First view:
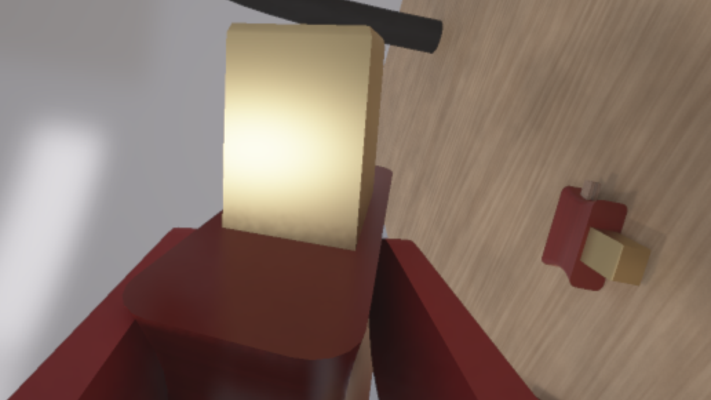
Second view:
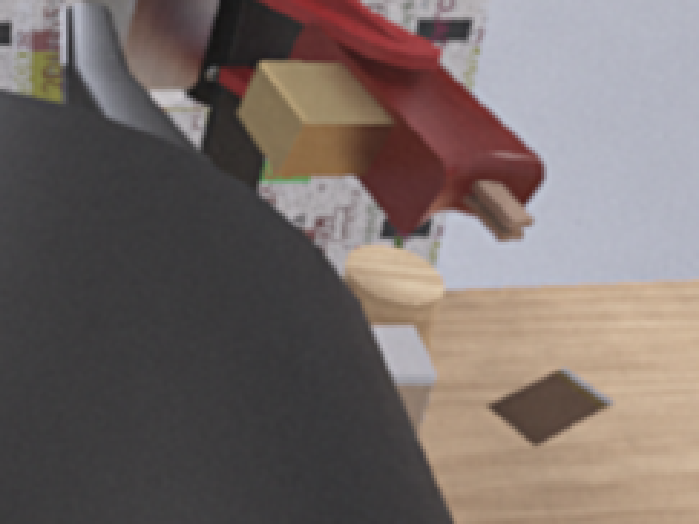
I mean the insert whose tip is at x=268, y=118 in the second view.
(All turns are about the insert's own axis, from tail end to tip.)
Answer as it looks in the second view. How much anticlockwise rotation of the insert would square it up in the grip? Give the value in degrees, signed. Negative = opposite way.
15
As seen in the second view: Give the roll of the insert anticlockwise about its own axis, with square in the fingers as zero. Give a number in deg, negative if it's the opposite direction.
-15
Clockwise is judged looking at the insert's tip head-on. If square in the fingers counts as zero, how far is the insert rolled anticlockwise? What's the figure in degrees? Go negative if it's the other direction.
-15
